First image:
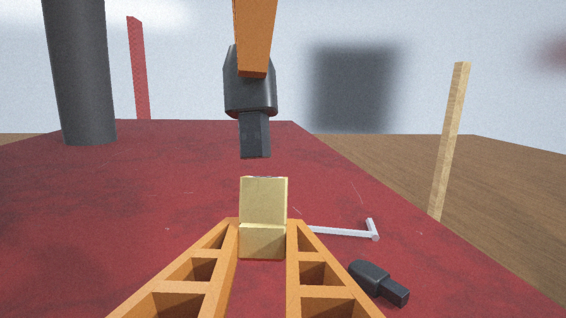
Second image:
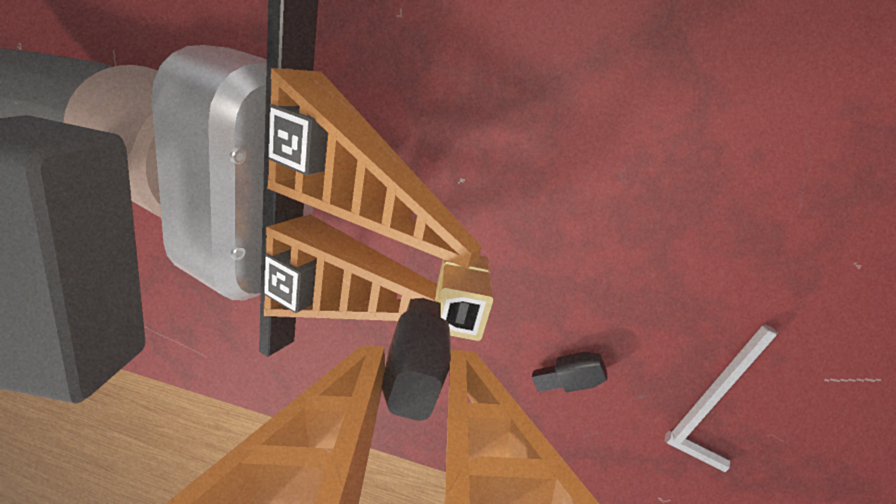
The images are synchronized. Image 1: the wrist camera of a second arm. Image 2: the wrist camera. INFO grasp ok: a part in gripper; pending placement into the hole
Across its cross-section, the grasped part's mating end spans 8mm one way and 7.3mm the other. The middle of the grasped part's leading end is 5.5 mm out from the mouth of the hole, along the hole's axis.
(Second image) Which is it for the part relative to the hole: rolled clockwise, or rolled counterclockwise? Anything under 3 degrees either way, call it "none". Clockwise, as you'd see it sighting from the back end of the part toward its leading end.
Clockwise
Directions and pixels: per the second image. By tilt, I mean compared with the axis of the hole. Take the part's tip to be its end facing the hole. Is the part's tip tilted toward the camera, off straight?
No.
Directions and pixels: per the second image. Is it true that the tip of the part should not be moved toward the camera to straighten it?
No
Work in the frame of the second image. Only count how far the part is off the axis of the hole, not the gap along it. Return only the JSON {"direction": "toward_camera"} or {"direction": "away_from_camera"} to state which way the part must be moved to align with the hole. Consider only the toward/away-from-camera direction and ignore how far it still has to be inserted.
{"direction": "away_from_camera"}
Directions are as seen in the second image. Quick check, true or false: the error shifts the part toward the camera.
True
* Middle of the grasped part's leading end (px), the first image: (255, 158)
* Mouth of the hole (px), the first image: (265, 177)
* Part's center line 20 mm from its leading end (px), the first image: (250, 86)
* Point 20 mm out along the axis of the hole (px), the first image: (267, 113)
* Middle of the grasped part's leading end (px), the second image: (421, 312)
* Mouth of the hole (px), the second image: (462, 315)
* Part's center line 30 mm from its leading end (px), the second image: (414, 394)
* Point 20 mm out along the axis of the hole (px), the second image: (462, 367)
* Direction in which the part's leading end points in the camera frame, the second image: [-0.01, -0.35, 0.94]
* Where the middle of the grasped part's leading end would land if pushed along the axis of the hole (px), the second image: (423, 299)
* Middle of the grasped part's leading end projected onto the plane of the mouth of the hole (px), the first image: (254, 178)
